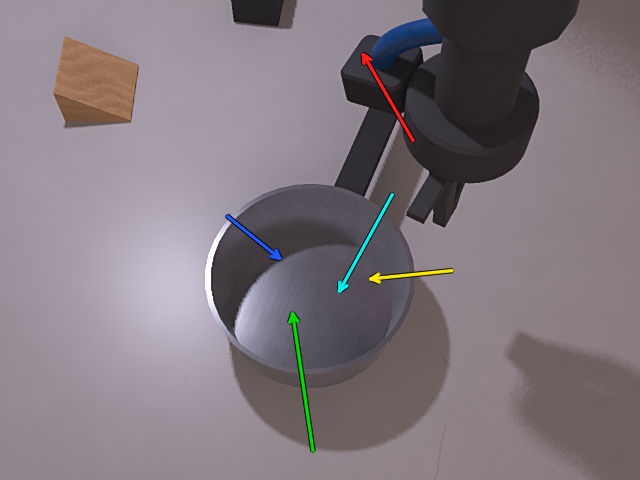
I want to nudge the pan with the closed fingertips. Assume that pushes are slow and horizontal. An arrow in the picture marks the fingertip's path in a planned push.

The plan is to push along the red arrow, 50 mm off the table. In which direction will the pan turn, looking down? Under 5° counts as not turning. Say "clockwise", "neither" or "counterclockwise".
counterclockwise
